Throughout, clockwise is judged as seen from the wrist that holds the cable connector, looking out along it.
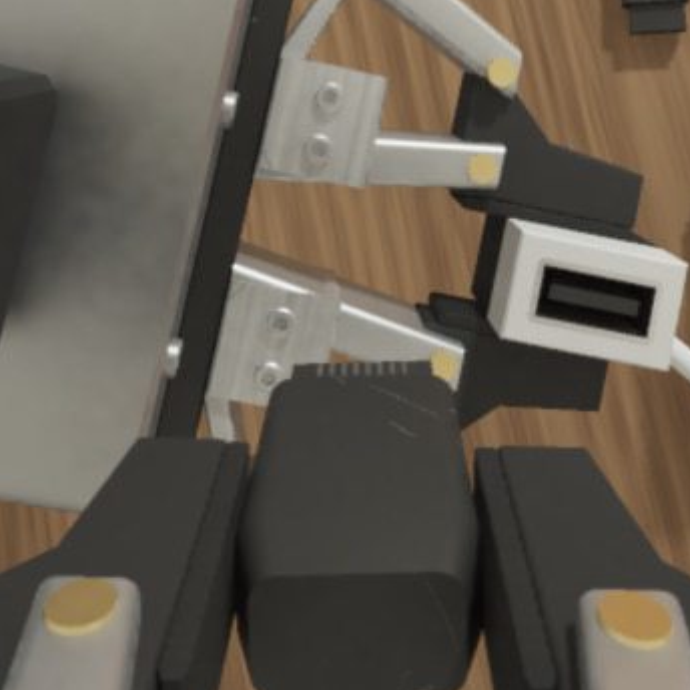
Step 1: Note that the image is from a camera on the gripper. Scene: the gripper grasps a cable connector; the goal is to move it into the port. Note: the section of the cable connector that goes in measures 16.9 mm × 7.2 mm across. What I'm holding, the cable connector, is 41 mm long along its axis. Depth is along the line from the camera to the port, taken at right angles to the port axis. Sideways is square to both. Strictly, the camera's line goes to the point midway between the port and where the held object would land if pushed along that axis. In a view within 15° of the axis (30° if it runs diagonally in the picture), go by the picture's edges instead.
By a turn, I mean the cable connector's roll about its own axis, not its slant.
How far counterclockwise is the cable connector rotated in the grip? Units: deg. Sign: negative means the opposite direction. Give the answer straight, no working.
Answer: 3

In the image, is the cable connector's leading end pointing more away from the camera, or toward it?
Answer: away

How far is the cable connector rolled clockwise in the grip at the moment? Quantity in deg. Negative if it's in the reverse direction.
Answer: -3
